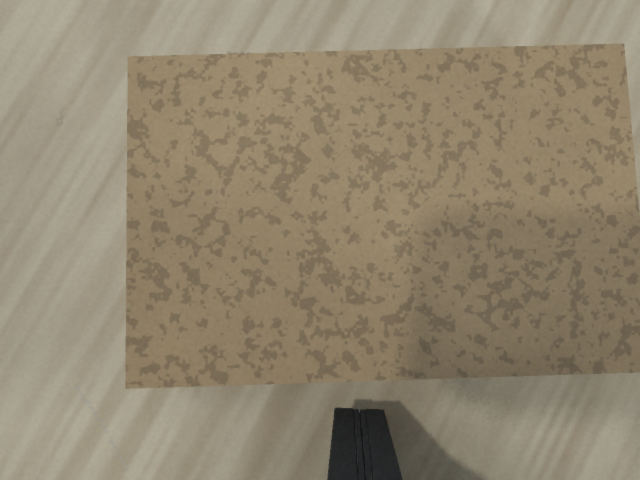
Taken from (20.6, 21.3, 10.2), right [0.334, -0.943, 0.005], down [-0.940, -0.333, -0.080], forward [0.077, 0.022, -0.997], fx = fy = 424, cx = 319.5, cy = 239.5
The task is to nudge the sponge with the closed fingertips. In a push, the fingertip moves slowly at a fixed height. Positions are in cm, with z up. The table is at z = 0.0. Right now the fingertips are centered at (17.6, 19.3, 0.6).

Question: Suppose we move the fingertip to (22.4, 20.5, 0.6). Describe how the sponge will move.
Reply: It slides along with almost no turn.

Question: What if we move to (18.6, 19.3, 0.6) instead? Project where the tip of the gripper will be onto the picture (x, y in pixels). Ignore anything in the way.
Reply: (371, 390)
